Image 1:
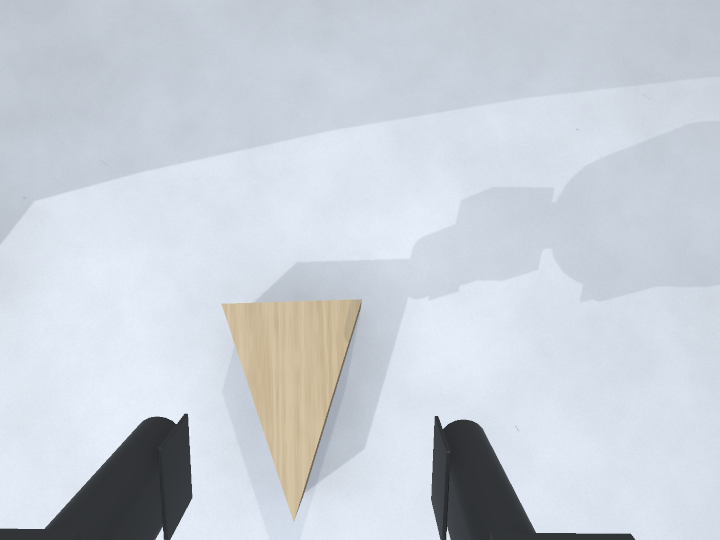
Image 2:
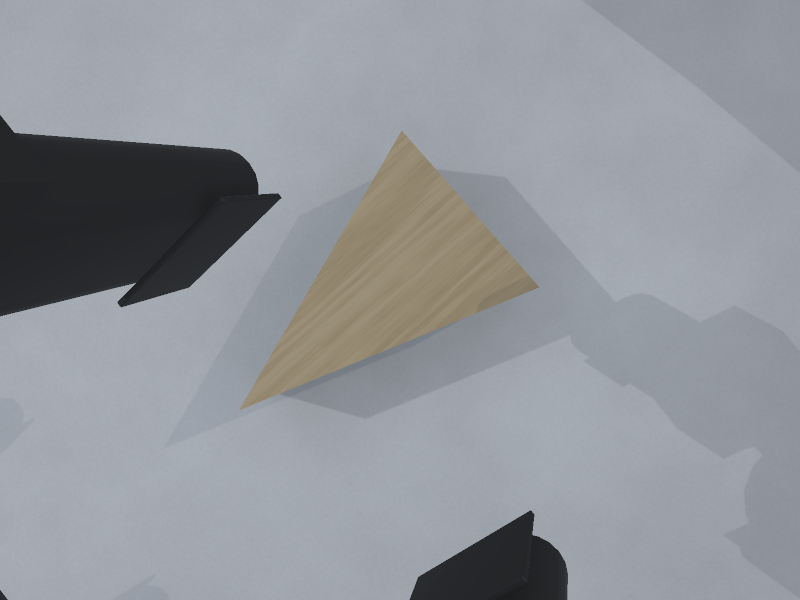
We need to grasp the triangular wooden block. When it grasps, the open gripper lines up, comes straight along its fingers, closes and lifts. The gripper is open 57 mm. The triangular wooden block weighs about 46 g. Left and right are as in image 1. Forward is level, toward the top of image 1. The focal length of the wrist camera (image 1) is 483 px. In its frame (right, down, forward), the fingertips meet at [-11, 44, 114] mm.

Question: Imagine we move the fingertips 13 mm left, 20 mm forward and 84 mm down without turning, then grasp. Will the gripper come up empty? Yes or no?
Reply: No
